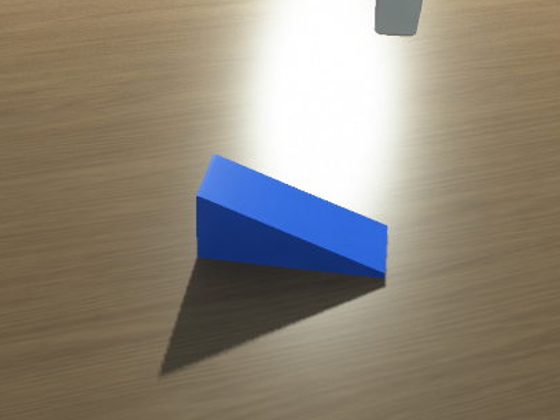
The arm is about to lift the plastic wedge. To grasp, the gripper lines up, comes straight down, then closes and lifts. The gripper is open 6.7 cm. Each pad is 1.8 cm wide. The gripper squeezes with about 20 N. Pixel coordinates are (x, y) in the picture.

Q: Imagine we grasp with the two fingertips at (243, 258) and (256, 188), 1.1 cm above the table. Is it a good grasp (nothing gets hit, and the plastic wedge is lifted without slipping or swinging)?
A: Yes.
